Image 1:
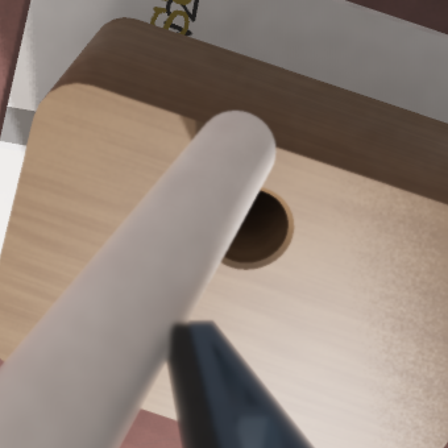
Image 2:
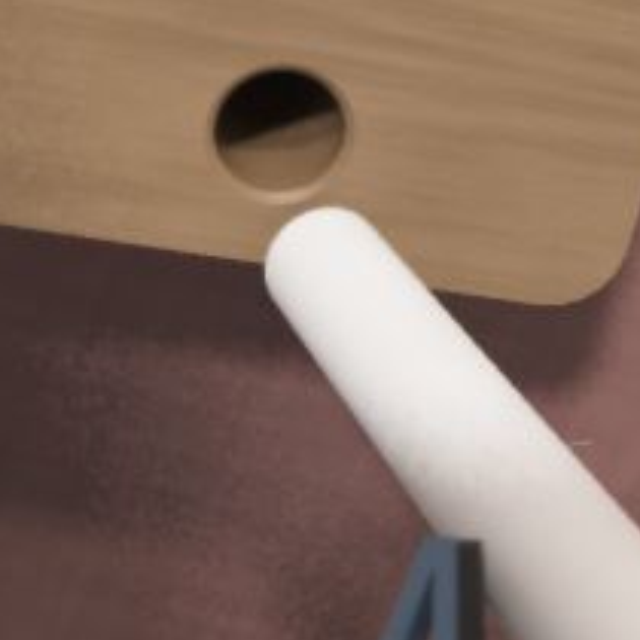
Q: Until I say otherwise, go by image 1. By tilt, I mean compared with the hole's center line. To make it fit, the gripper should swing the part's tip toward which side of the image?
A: Left
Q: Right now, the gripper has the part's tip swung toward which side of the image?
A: Right
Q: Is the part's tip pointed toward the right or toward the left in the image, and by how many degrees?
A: Toward the right, 12°
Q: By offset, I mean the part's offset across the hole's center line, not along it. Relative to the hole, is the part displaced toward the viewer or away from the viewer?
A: Toward the viewer
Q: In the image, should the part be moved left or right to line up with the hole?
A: Right
